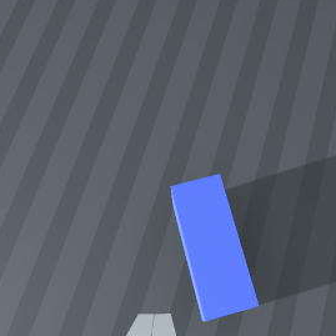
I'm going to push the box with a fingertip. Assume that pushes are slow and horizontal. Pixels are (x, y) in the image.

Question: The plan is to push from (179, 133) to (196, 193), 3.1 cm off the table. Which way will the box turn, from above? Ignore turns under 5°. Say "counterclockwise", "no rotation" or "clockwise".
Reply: no rotation
